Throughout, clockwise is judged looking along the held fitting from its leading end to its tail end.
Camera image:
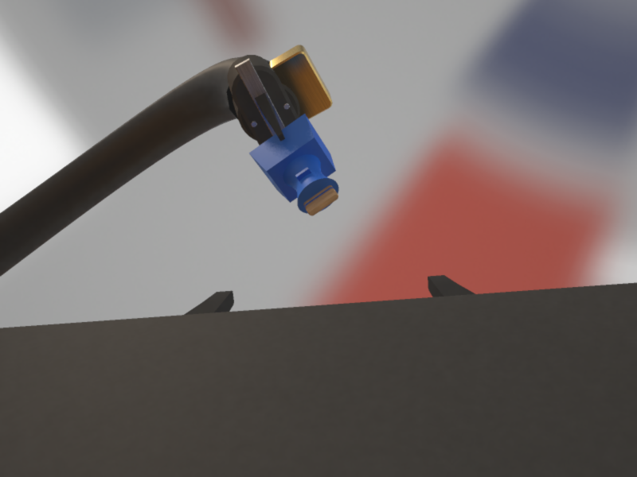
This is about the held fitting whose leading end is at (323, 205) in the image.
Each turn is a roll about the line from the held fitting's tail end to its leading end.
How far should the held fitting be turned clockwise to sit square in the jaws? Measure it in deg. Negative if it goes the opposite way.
+6
